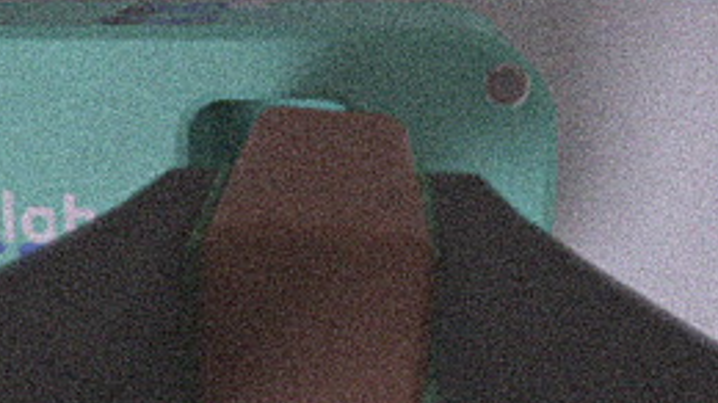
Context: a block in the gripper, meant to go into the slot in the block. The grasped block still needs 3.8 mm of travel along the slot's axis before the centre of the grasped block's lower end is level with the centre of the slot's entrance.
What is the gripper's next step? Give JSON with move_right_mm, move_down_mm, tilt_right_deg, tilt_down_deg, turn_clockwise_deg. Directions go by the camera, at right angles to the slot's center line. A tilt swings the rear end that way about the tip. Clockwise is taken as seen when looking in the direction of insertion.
{"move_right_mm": -5.6, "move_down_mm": 1.5, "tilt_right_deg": -1, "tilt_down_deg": 0, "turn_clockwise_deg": -4}
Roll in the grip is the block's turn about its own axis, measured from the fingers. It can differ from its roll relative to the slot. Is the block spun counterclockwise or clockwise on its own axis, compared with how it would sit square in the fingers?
clockwise
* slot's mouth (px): (271, 186)
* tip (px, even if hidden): (324, 182)
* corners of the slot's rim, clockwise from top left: (185, 100), (360, 102), (357, 271), (187, 265)
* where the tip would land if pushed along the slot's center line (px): (326, 174)
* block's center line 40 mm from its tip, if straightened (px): (305, 320)
